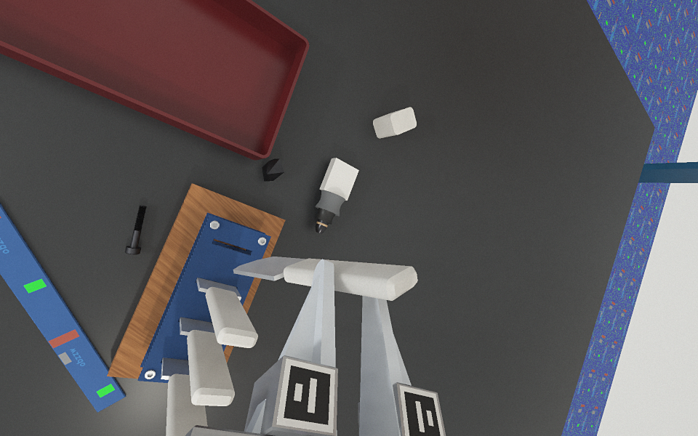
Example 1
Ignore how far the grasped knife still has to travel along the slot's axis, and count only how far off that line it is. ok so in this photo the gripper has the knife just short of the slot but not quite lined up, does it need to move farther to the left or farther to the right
farther to the left
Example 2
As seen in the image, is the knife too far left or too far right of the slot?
Too far right
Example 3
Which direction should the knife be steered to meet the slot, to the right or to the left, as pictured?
It should be steered to the left.
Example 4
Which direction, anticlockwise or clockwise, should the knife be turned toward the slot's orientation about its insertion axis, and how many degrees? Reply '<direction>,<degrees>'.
clockwise,31
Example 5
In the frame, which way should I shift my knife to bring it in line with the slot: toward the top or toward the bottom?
top
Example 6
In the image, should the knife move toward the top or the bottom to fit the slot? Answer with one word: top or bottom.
top
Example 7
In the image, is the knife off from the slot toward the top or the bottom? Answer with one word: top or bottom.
bottom
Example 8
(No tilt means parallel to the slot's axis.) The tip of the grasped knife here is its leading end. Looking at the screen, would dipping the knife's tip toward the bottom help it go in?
No
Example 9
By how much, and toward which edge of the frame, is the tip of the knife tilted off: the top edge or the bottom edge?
8° toward the bottom edge
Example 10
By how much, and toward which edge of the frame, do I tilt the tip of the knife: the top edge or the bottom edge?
8° toward the top edge
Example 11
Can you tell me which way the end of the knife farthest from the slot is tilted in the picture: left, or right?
Right
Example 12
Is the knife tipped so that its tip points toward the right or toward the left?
Its tip points toward the left.
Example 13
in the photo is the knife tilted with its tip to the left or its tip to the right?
left
